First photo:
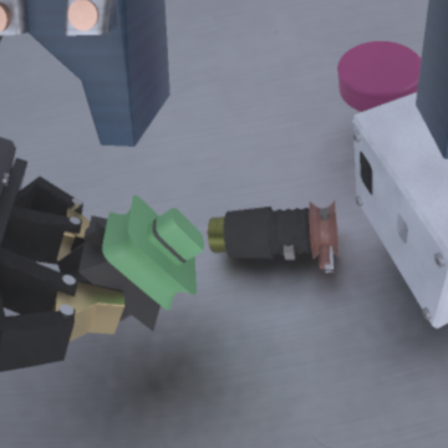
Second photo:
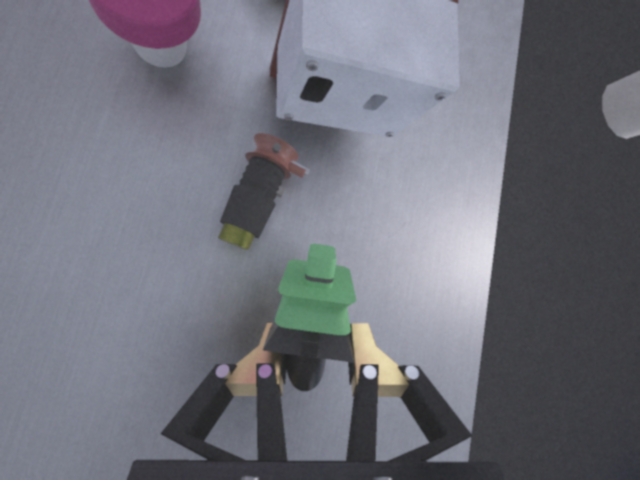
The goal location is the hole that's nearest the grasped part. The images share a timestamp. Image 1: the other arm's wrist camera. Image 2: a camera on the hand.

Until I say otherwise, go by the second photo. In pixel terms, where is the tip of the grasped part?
x=322, y=250
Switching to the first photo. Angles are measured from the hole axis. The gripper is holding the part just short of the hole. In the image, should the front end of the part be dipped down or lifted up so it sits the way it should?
down
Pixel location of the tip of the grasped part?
x=189, y=228
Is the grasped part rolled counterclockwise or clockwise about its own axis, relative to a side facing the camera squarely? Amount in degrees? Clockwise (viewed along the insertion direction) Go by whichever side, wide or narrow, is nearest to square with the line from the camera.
clockwise, 30°
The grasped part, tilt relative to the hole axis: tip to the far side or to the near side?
near side
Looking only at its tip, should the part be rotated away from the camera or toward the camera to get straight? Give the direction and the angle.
Away from the camera, 18°
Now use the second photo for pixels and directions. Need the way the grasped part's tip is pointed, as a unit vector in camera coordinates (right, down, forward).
[0.14, -0.95, -0.27]
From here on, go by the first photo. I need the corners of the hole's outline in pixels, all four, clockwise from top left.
x=359, y=147, x=372, y=167, x=372, y=198, x=360, y=178
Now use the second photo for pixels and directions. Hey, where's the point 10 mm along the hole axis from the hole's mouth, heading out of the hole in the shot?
x=315, y=112
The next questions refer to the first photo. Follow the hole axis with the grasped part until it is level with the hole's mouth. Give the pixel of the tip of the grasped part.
x=367, y=161
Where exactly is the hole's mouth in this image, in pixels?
x=366, y=173
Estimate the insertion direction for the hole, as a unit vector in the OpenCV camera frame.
[0.92, -0.33, 0.18]
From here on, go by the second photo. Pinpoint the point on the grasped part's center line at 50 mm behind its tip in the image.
x=306, y=357
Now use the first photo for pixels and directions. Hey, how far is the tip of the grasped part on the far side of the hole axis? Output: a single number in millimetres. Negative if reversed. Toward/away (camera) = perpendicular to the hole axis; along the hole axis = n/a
-7
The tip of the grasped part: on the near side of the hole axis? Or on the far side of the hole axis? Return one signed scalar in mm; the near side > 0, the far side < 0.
7
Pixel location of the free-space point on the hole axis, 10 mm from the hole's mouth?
x=343, y=182
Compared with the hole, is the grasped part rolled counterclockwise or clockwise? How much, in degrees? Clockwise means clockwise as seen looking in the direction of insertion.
counterclockwise, 19°
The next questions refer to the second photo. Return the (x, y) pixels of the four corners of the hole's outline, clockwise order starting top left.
x=309, y=74, x=335, y=80, x=321, y=103, x=298, y=99
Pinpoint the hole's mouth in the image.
x=315, y=90
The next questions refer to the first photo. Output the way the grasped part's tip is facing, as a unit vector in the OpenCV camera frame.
[0.83, -0.55, -0.10]
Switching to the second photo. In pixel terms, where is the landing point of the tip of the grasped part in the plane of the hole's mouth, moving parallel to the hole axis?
x=324, y=79
